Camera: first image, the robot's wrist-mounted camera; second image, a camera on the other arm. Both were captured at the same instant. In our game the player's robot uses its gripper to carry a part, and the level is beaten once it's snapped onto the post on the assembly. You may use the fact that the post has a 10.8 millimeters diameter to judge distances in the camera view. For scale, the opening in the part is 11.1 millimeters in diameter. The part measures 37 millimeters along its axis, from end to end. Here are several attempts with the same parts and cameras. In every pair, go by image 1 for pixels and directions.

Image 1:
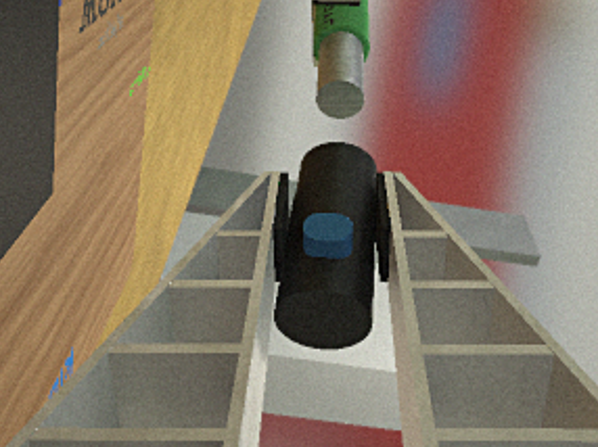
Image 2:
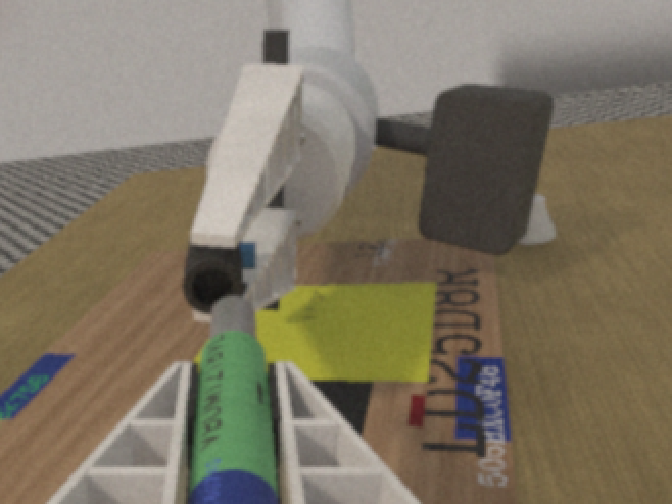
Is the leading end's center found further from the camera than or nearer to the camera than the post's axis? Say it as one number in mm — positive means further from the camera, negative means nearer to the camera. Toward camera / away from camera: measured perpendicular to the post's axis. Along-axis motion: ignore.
5.5
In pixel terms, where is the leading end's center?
(338,169)
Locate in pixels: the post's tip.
(340,100)
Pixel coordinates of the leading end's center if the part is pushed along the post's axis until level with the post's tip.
(339,119)

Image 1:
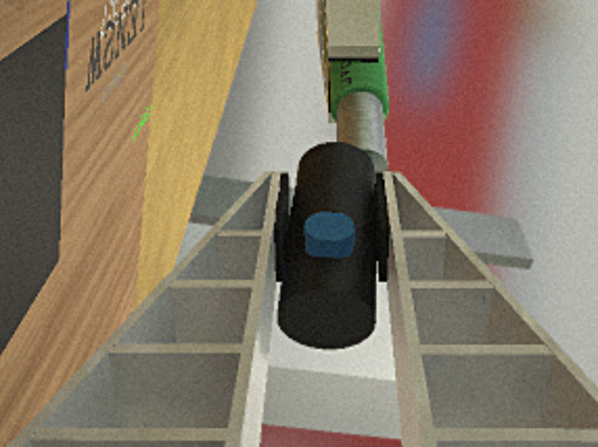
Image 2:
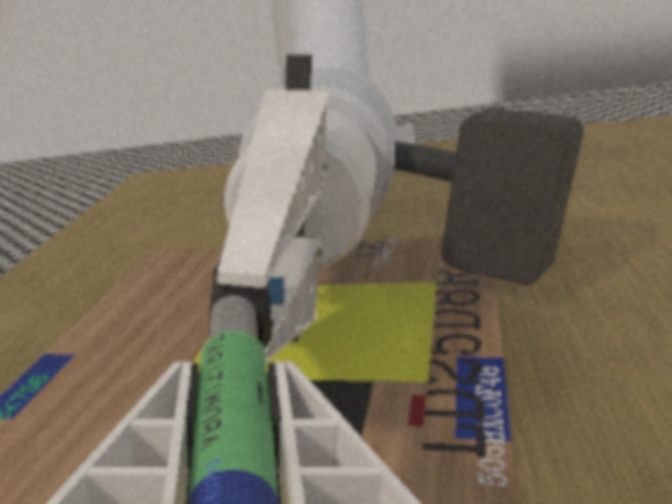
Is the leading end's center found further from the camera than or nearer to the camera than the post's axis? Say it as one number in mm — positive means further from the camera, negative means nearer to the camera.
-2.1
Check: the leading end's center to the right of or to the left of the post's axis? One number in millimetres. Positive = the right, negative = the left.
-5.5
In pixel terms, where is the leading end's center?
(336,170)
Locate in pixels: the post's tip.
(362,168)
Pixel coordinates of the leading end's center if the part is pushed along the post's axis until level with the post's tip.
(336,161)

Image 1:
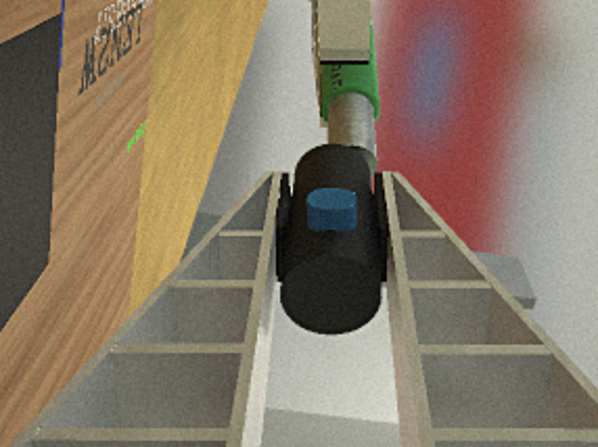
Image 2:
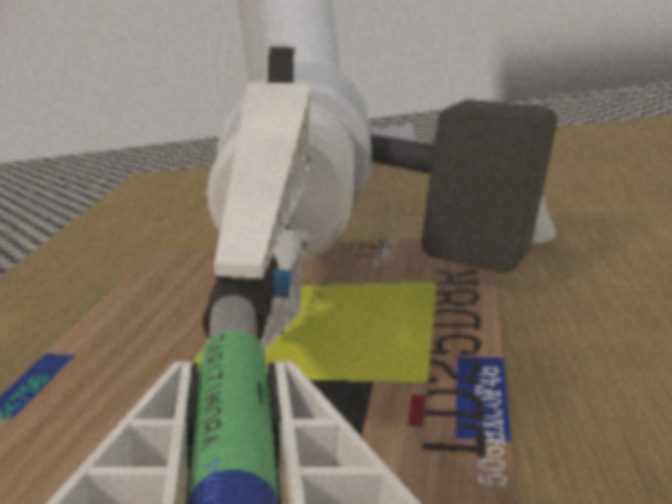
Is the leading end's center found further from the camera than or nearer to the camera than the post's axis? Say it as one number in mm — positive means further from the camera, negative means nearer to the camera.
-0.1
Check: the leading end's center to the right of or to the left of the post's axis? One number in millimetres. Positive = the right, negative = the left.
-4.2
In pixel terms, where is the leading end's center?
(332,176)
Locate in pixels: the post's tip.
(352,165)
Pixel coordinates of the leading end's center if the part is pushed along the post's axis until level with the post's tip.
(332,165)

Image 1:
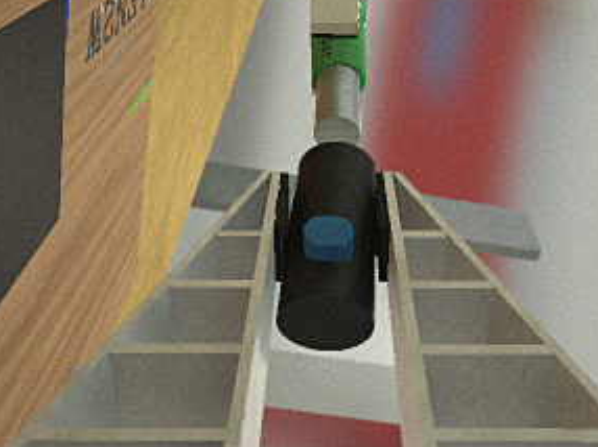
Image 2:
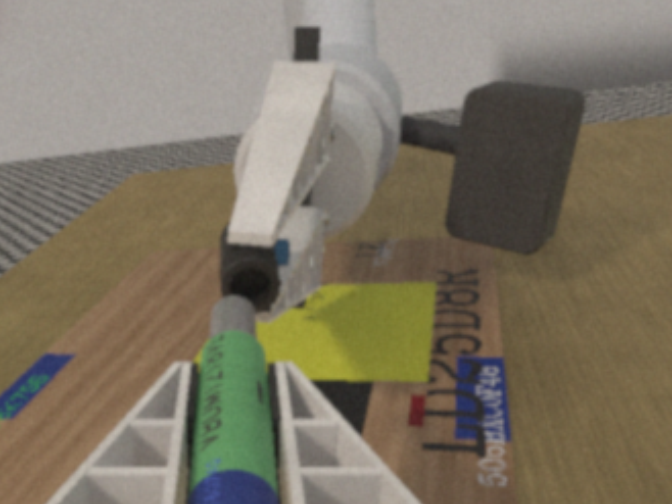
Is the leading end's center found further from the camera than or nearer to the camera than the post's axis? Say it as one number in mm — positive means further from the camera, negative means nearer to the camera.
-4.6
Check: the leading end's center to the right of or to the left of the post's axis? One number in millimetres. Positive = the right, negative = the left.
0.3
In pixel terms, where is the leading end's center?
(337,169)
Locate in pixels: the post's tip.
(336,134)
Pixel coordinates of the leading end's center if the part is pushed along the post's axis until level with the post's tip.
(338,119)
